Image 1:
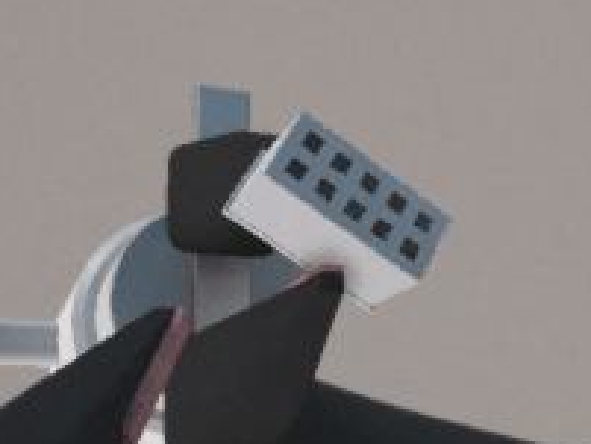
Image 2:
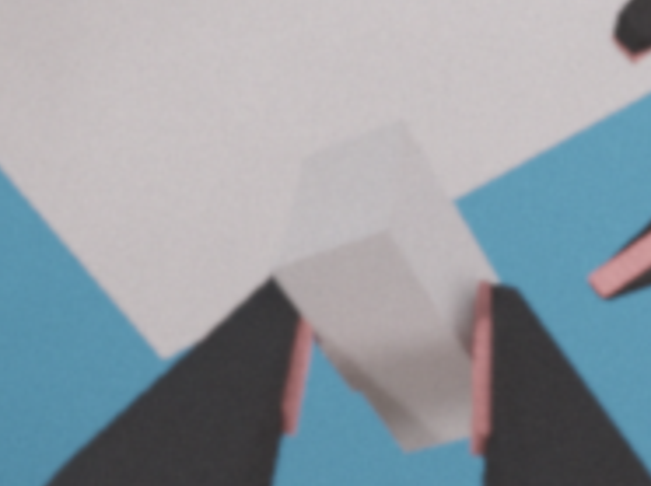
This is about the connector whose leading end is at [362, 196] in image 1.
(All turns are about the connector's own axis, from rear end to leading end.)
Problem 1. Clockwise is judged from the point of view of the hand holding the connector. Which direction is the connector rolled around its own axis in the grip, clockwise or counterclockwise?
Counterclockwise

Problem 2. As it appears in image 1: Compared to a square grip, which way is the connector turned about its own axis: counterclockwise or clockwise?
Clockwise

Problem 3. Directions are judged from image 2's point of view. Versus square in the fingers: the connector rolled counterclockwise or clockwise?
Counterclockwise
